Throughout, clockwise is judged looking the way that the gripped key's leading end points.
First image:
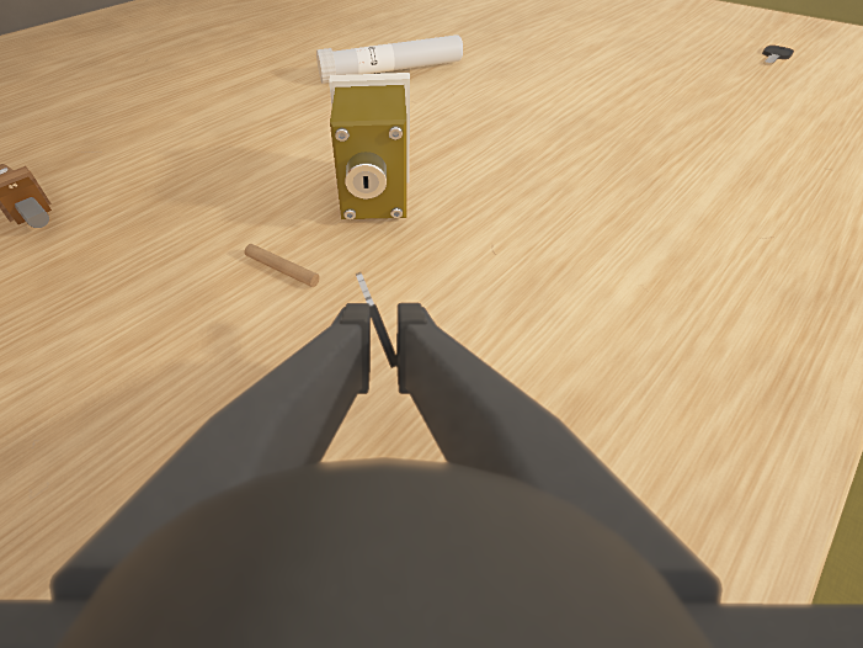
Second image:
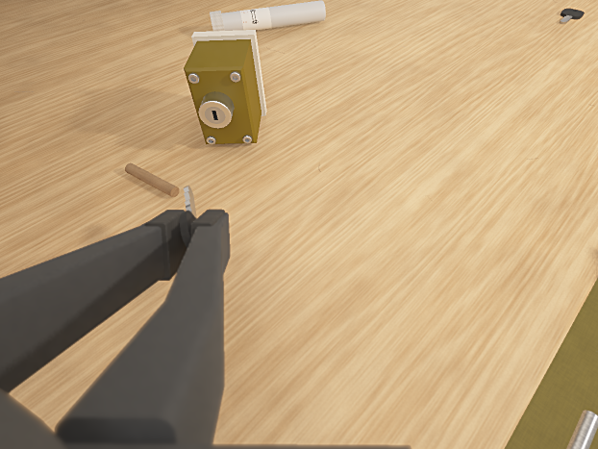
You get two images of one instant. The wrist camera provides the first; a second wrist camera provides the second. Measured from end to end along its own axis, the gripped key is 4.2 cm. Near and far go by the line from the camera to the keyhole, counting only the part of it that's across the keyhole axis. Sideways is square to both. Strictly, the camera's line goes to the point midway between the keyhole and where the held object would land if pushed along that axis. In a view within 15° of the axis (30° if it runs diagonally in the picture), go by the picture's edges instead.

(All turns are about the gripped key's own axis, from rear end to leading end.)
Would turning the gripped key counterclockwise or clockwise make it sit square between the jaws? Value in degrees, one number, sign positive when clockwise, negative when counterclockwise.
13
